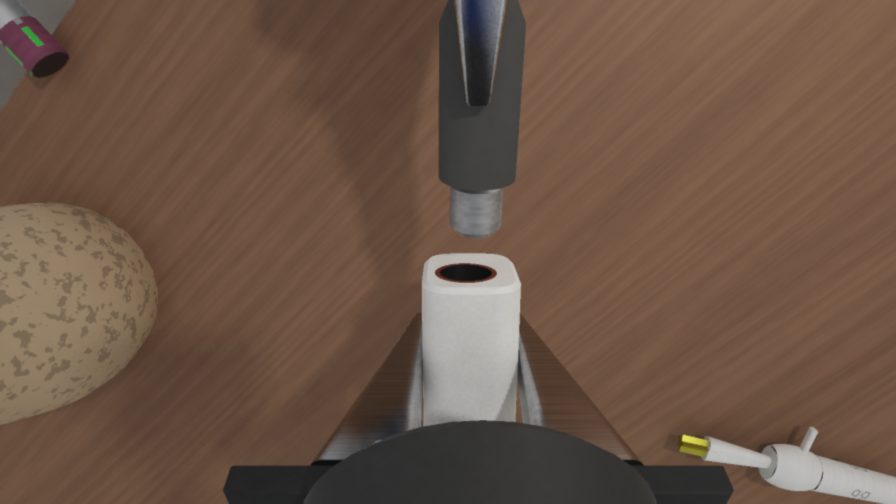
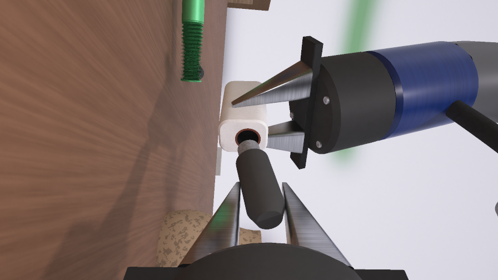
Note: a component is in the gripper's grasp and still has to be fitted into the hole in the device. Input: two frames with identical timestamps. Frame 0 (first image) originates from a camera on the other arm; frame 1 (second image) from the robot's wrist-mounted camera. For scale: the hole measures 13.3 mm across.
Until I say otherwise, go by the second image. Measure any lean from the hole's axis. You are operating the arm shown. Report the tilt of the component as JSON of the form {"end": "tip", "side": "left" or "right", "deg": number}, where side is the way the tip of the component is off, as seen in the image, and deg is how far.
{"end": "tip", "side": "left", "deg": 11}
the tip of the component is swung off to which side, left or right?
left
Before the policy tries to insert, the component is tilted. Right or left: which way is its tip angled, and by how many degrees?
Left, 11 degrees
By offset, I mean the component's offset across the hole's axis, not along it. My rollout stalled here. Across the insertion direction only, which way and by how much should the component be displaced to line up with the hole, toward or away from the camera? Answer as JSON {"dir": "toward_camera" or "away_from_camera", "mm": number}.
{"dir": "away_from_camera", "mm": 2.2}
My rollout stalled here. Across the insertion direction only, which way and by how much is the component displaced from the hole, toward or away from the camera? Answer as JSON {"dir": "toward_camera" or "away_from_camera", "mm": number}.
{"dir": "toward_camera", "mm": 2.2}
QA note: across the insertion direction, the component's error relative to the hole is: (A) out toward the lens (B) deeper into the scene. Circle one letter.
A
